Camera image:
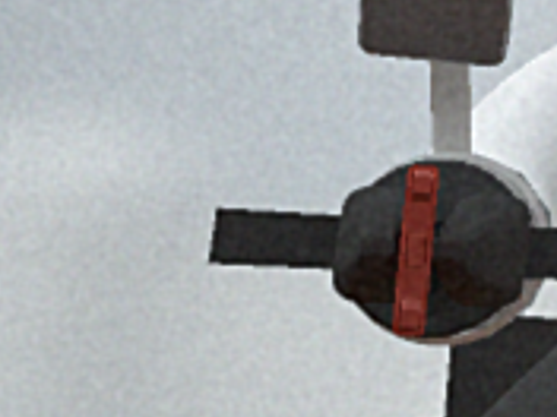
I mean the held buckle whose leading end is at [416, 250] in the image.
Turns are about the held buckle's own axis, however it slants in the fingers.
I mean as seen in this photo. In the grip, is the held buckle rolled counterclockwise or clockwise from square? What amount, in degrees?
counterclockwise, 2°
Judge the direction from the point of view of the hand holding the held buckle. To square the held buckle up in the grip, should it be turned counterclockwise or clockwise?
counterclockwise
